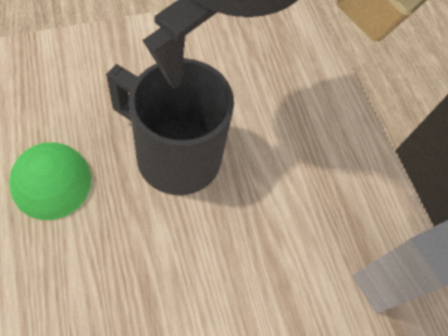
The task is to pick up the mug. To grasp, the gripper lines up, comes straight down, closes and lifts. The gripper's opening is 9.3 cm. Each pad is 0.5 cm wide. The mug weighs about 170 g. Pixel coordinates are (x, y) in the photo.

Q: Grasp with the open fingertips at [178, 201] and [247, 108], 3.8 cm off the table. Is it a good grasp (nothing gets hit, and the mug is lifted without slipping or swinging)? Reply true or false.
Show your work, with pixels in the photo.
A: Way in: clear.
The fingers overlap it by 4.2 cm from their tips.
They meet a corner or a slope.
That's too steep for friction to hold.
Answer: false
